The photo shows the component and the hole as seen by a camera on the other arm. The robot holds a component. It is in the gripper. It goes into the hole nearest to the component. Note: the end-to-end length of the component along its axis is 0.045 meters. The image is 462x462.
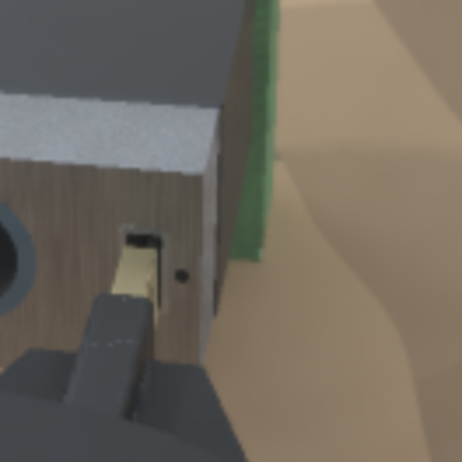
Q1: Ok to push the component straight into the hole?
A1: Yes. It's lined up and straight, so guide it straight in.

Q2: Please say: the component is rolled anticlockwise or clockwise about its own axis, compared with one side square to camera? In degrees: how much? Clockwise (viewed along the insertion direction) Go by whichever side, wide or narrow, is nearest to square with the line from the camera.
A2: anticlockwise, 12°

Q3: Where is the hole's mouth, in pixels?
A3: (144, 271)

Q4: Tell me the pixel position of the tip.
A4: (140, 283)

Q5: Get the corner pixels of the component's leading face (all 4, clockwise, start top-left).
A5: (123, 245), (157, 248), (157, 320), (124, 317)

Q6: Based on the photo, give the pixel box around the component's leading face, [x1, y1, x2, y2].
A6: [123, 245, 157, 320]

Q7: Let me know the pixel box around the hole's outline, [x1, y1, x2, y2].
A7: [126, 232, 161, 309]

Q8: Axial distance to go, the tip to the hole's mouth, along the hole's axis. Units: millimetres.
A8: 3 mm

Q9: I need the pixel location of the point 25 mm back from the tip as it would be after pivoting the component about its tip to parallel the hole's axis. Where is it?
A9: (106, 406)

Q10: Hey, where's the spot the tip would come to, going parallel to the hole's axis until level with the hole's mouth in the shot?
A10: (144, 271)
